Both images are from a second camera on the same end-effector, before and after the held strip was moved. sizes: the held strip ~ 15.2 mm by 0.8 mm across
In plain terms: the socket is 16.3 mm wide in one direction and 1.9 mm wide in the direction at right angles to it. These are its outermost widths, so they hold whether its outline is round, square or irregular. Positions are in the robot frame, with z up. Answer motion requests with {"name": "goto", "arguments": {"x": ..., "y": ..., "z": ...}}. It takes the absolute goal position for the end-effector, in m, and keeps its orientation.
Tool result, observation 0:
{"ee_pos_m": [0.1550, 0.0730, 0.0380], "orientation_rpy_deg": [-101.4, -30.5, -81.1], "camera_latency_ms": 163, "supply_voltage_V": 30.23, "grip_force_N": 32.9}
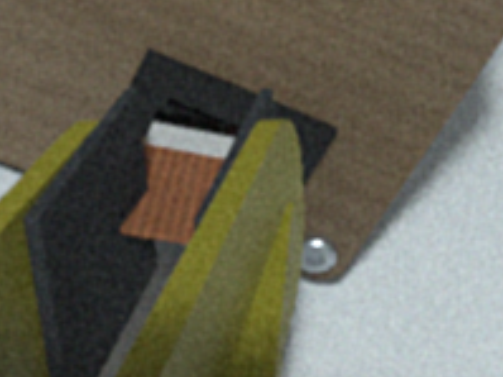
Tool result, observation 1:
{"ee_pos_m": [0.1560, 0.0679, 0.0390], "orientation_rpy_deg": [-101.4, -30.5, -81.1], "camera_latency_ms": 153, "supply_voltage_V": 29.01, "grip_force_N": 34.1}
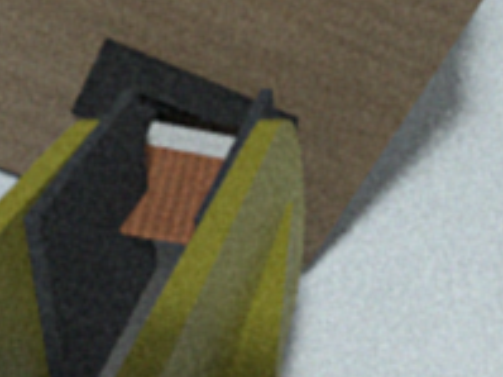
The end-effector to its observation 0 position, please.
{"name": "goto", "arguments": {"x": 0.1550, "y": 0.0730, "z": 0.0380}}

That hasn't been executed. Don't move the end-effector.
{"name": "goto", "arguments": {"x": 0.1560, "y": 0.0679, "z": 0.0390}}
